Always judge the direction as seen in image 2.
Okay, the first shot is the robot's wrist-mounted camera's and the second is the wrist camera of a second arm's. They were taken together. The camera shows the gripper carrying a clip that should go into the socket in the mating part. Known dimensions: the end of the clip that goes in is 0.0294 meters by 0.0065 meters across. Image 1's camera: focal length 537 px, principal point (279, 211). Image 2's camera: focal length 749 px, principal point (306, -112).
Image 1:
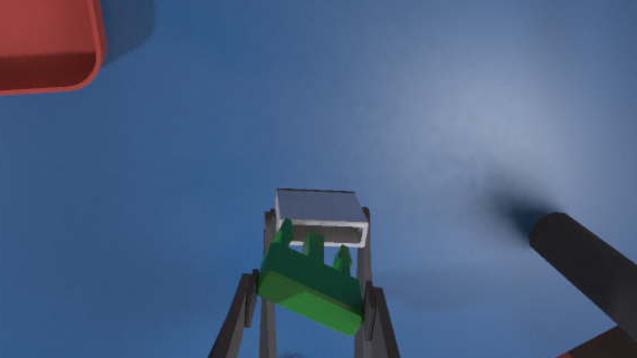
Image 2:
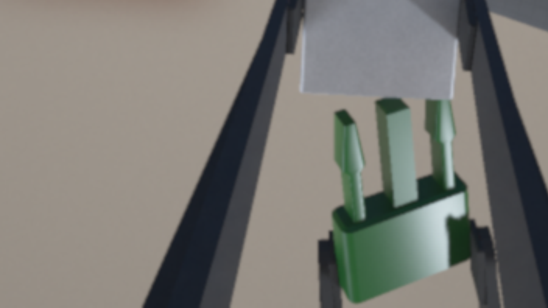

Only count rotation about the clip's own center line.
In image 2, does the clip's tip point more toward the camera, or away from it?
Toward

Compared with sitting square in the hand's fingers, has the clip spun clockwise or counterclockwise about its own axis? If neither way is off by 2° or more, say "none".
Counterclockwise
